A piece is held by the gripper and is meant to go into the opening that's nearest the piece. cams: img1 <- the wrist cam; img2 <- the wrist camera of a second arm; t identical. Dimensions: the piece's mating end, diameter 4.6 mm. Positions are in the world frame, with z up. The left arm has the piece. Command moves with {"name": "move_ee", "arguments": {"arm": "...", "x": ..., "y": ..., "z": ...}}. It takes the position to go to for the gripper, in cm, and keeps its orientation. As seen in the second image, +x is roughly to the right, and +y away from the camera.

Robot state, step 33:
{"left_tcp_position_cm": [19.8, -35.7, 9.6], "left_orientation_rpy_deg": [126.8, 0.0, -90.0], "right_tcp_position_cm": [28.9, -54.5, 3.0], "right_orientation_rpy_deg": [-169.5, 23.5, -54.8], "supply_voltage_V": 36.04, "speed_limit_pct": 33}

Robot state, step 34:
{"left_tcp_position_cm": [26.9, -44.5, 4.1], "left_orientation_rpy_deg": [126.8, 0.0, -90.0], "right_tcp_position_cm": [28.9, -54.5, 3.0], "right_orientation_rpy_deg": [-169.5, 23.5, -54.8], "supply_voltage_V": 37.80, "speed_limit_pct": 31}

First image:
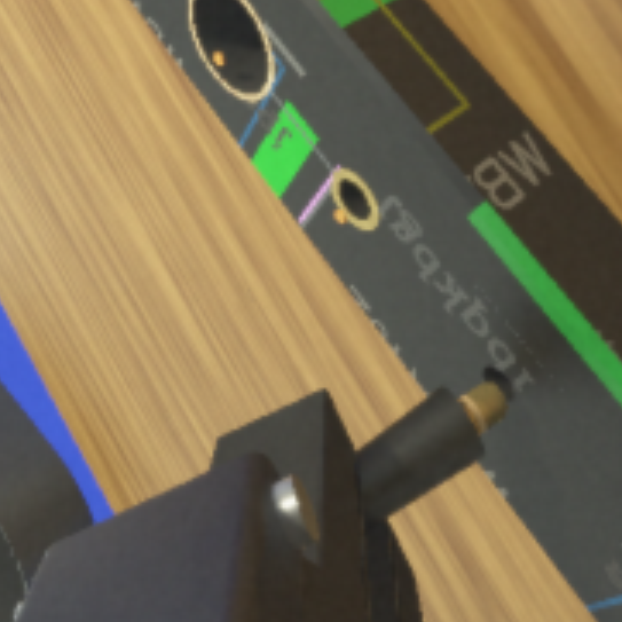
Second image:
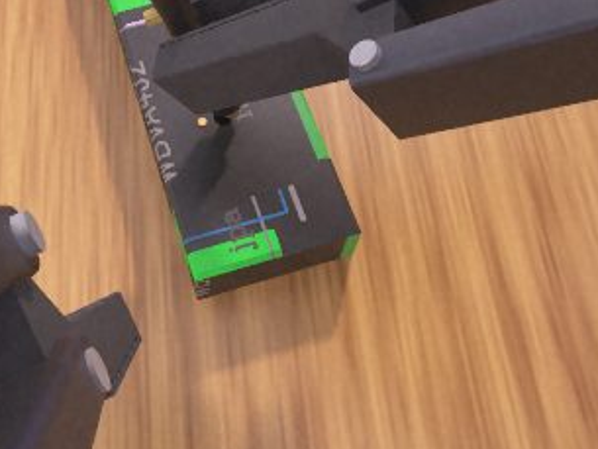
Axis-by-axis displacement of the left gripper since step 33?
[7.1, -8.8, -5.5]
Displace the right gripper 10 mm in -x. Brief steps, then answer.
Now at [28.9, -54.5, 3.0]
Move by [-1.0, 0.0, 0.0]
x: 28.9 - 1.0 = 27.9
y: -54.5 + 0.0 = -54.5
z: 3.0 + 0.0 = 3.0
=> {"name": "move_ee", "arguments": {"arm": "right", "x": 27.9, "y": -54.5, "z": 3.0}}
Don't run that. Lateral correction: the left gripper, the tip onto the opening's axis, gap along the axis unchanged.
{"name": "move_ee", "arguments": {"arm": "left", "x": 26.7, "y": -44.5, "z": 4.1}}
